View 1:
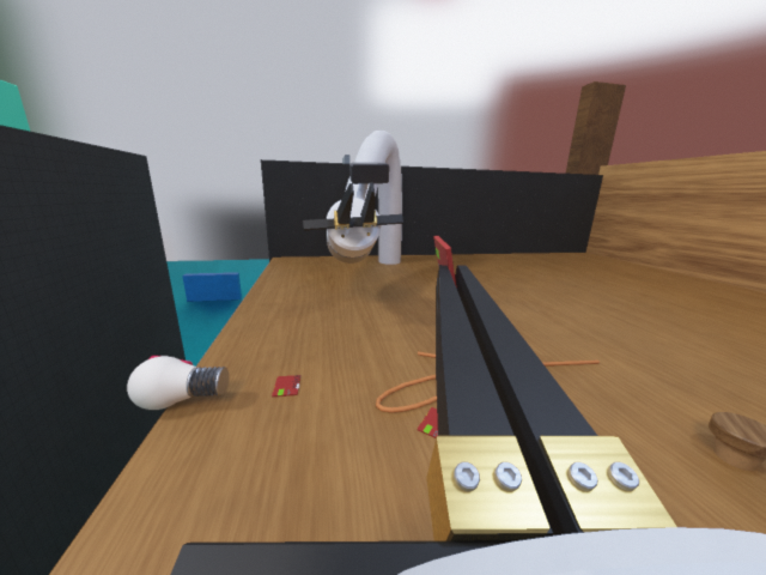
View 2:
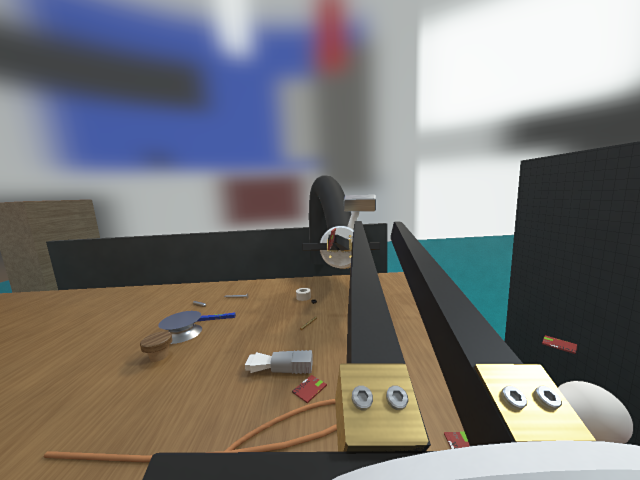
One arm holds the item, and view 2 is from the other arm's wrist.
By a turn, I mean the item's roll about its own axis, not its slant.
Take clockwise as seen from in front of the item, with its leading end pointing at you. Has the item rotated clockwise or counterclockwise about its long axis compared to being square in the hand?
clockwise
